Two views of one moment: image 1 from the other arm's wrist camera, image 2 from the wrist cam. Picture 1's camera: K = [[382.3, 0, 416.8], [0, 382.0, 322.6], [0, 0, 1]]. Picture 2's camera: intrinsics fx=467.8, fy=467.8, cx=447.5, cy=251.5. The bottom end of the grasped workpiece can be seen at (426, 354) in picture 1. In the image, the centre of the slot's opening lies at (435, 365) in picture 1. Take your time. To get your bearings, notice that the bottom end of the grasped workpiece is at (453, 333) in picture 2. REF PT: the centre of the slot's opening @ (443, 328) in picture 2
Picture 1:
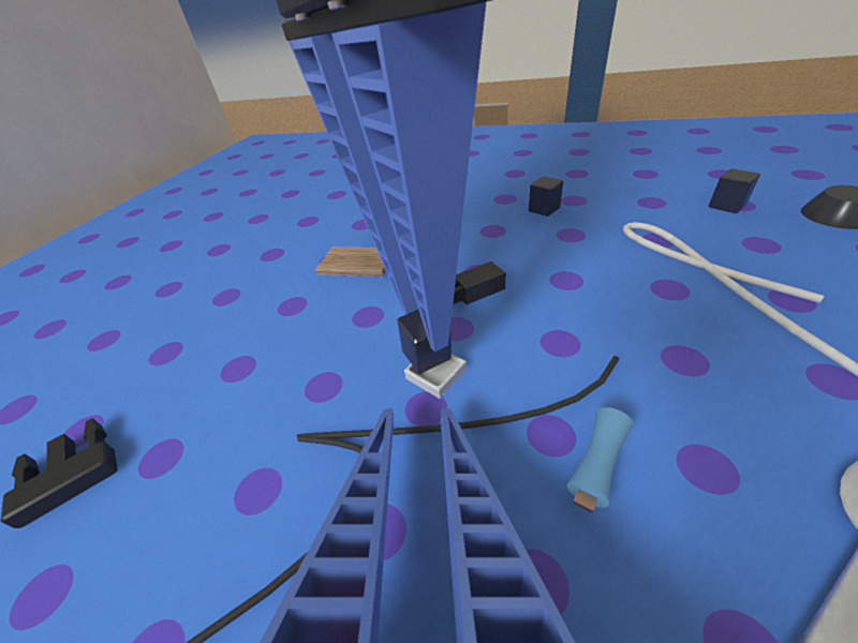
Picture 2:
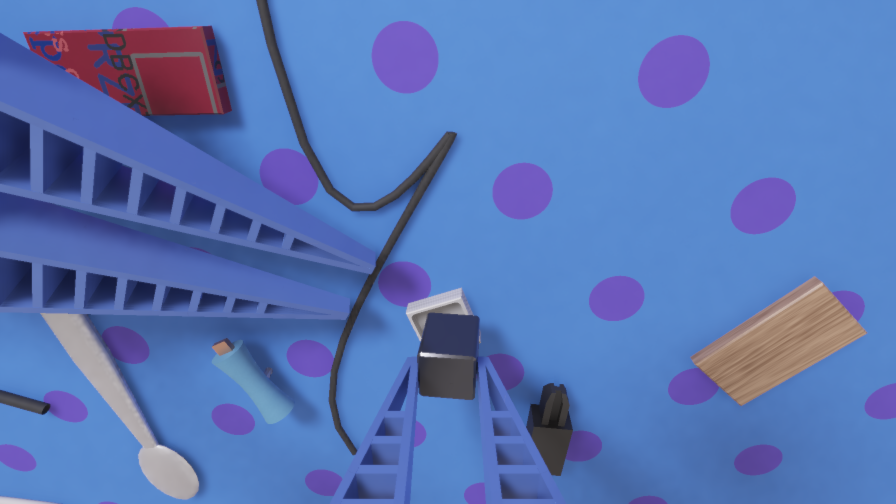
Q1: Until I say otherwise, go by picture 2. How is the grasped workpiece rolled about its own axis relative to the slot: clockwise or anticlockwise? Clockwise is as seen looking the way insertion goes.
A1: Clockwise
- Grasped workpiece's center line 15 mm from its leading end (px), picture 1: (424, 334)
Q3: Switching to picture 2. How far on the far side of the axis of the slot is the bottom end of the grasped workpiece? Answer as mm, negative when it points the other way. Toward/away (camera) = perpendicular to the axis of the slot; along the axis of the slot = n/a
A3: -2.4
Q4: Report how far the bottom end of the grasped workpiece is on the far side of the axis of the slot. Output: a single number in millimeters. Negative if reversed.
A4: -2.4
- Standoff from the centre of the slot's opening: 5.7 mm
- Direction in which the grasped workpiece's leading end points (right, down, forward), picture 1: [0.08, 0.72, 0.69]
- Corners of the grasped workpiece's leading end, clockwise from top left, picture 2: (429, 312), (478, 316), (476, 353), (430, 350)
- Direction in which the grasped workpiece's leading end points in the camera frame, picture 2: [0.11, -0.48, 0.87]
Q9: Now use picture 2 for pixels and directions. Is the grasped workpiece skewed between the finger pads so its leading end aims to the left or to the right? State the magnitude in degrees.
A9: 6.5° right
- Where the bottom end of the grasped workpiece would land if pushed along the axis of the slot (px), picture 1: (427, 362)
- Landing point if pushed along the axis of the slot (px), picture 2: (454, 324)
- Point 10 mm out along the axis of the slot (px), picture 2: (442, 344)
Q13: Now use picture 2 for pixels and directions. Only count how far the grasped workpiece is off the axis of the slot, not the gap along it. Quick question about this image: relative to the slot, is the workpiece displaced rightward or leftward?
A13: It's displaced rightward.
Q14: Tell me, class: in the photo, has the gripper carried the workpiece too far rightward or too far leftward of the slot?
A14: It has carried it too far rightward.
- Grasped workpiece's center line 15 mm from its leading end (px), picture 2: (449, 360)
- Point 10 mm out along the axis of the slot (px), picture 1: (433, 352)
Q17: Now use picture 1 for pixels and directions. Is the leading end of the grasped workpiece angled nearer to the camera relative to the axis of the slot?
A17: No
